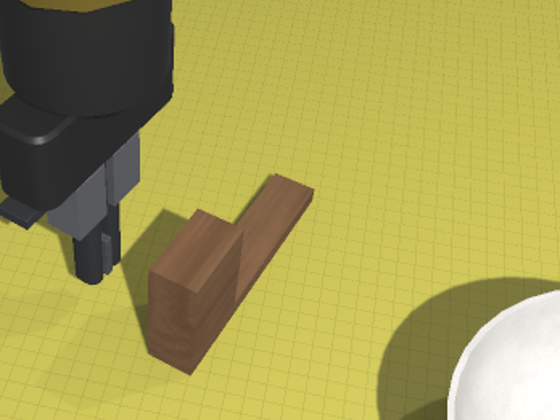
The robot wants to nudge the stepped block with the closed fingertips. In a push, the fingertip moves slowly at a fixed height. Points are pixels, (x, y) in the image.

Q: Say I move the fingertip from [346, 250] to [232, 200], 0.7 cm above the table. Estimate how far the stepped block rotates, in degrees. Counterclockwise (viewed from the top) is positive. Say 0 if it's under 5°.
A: 28
